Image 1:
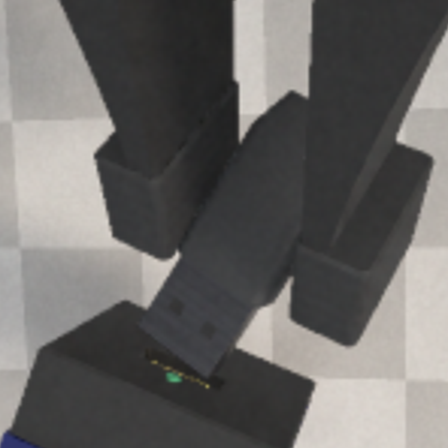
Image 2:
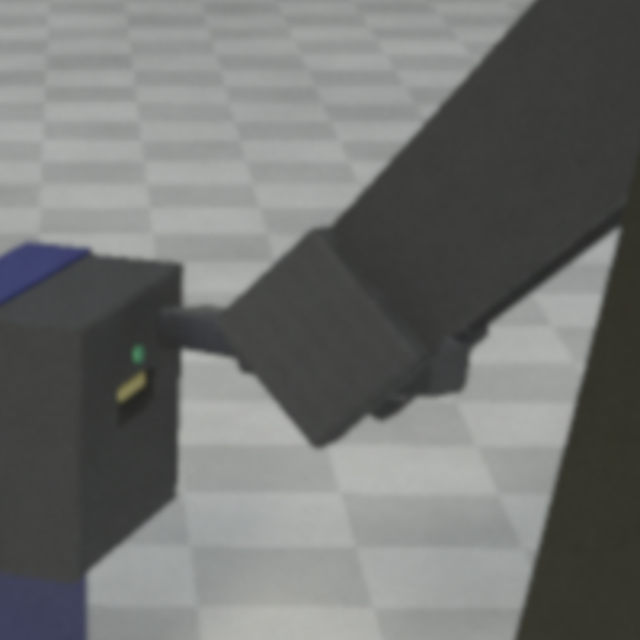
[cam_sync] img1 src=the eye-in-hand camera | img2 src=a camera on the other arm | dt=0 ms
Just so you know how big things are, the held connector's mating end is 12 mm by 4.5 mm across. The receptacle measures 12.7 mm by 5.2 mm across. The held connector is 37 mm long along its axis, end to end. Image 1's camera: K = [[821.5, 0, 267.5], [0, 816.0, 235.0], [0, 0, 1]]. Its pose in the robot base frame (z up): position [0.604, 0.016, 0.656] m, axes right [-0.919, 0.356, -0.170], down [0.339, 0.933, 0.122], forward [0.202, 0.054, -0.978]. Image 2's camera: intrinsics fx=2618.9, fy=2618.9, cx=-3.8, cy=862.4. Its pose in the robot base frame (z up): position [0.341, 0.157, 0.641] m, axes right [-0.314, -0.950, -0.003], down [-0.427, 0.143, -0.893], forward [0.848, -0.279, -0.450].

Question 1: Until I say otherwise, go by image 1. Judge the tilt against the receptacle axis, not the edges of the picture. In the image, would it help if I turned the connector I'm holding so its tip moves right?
Yes
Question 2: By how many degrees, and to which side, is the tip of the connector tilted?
11° to the left
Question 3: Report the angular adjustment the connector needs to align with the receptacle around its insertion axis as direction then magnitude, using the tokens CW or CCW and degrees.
CCW 9
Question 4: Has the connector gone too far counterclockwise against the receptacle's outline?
No
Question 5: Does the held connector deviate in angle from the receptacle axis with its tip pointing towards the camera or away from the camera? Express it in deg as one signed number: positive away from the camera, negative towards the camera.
2
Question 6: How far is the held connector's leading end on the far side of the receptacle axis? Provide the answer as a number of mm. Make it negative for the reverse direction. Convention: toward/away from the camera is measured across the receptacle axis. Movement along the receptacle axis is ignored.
-9.8
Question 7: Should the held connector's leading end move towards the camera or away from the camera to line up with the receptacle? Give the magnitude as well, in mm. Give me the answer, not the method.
Away, 9.8 mm
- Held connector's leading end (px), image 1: (177,350)
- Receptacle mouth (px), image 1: (183,368)
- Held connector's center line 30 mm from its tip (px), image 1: (296,162)
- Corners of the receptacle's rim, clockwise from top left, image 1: (138,355), (149,346), (226,380), (218,390)
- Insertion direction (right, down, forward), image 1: [-0.36, 0.92, 0.18]
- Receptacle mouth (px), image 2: (136,395)
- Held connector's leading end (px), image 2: (181,324)
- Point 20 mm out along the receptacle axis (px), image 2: (284,414)
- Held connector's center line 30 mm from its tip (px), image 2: (394,362)
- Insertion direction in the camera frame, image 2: [-0.91, -0.18, 0.37]
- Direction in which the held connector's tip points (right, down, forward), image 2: [-0.82, -0.26, 0.52]
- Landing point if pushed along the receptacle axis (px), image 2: (138,319)
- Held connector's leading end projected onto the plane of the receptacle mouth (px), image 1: (162,388)
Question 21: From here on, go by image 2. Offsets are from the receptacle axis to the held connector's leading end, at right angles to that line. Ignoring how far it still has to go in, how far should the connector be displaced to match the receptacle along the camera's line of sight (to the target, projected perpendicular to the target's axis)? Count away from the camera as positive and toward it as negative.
+2.8 mm
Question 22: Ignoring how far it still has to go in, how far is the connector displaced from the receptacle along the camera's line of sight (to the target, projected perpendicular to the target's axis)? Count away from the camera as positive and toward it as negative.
-2.8 mm
